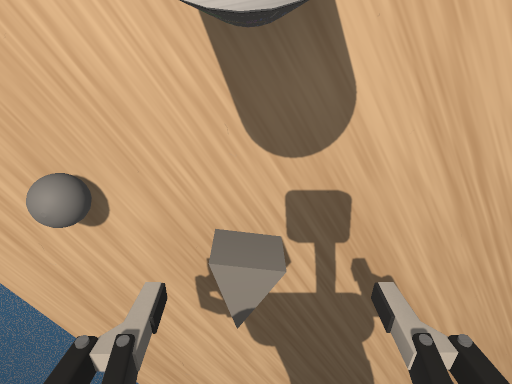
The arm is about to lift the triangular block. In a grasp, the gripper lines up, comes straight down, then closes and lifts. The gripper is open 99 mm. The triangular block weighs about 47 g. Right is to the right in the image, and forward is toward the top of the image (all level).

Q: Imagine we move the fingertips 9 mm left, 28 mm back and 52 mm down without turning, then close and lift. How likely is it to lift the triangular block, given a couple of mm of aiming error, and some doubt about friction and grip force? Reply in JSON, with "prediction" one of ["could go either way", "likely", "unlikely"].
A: {"prediction": "likely"}
